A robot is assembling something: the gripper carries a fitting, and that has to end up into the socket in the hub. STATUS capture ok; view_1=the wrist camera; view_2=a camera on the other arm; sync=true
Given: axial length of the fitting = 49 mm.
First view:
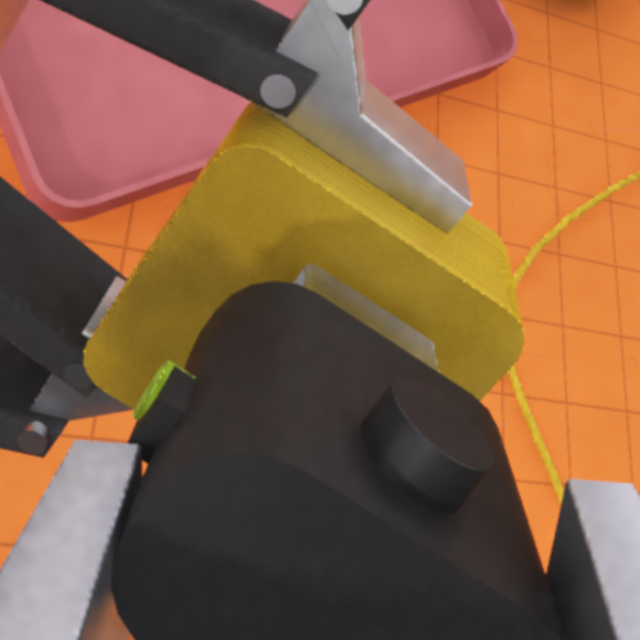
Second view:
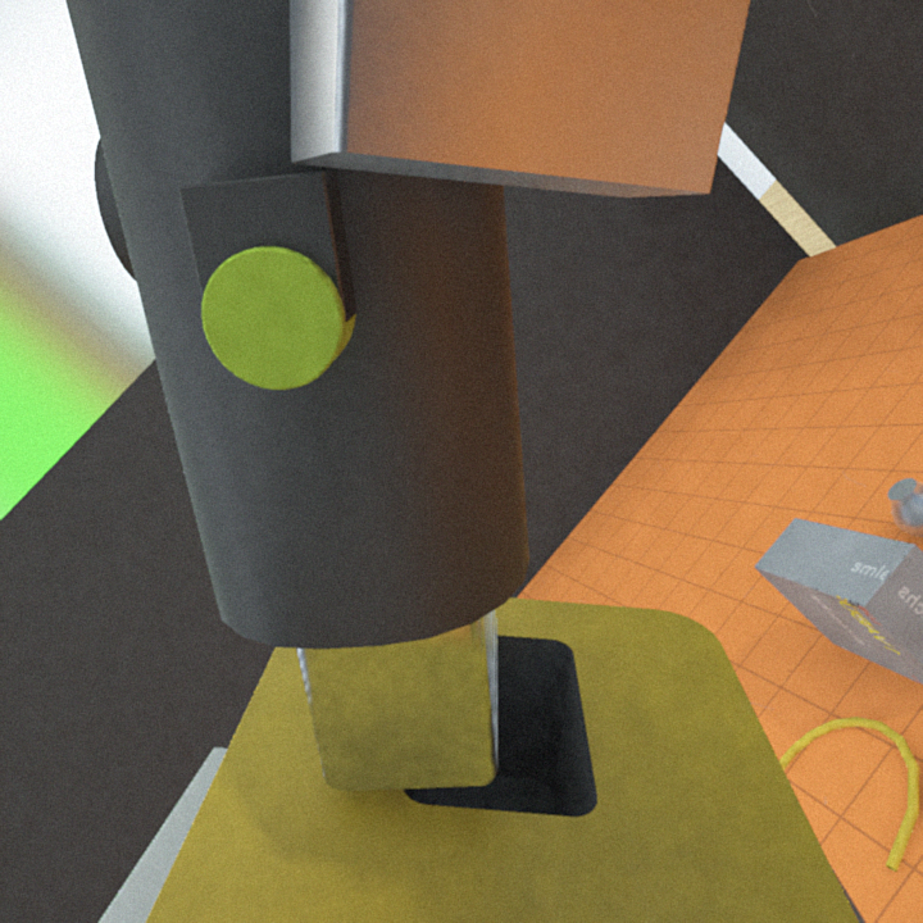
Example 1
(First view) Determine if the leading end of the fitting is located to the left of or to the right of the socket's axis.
Right
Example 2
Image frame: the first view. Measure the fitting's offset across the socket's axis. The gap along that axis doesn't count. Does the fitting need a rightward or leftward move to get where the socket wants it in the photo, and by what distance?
Leftward, 0.9 mm
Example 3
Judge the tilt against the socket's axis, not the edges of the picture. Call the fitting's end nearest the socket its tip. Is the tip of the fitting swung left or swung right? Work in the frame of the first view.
It's swung left.
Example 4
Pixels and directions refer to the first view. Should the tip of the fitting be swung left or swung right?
It should be swung right.
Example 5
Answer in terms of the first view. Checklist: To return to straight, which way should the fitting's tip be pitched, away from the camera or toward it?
The tip should be pitched 8° toward the camera.
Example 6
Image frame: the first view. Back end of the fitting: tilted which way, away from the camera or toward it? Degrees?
Toward the camera, 8°
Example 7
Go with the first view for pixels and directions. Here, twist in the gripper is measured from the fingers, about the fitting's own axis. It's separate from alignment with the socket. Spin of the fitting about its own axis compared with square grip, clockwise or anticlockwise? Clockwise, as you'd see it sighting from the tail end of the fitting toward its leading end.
Clockwise
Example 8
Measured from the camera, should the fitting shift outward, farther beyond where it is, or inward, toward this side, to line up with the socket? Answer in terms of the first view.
Outward
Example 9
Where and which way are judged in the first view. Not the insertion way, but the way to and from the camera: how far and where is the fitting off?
6.8 mm too close to the camera
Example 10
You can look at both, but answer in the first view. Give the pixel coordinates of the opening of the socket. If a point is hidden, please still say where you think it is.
[334, 369]
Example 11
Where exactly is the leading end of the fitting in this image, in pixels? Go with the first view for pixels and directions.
[345, 336]
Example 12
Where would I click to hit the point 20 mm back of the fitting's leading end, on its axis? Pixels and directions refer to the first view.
[345, 420]
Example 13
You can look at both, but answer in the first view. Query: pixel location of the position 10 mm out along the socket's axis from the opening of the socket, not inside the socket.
[326, 418]
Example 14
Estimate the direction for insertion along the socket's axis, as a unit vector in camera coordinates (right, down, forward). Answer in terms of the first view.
[0.09, -0.31, 0.95]
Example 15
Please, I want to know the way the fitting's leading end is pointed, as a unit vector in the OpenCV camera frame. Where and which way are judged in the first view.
[0.01, -0.18, 0.98]
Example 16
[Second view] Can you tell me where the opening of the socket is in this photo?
[498, 708]
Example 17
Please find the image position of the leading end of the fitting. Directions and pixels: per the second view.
[423, 699]
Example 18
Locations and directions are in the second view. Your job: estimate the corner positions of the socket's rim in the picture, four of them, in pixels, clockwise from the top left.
[425, 629], [571, 640], [601, 819], [397, 802]
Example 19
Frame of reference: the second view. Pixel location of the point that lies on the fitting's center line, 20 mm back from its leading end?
[391, 475]
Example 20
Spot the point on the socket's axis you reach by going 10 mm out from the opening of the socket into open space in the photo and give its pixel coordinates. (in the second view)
[508, 608]
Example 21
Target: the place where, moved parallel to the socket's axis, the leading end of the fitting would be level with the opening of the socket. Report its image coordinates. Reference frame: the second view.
[422, 721]
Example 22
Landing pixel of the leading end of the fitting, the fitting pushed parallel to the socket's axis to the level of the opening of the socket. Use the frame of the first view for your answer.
[347, 327]
